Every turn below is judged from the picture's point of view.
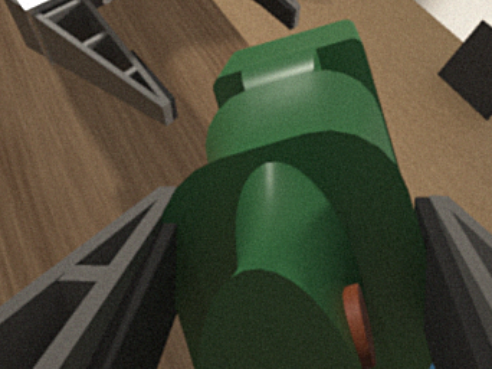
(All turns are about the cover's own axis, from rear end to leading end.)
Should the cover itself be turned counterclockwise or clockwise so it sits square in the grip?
clockwise
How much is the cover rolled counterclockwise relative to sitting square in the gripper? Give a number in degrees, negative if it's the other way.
18.6
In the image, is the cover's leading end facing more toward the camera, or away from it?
away
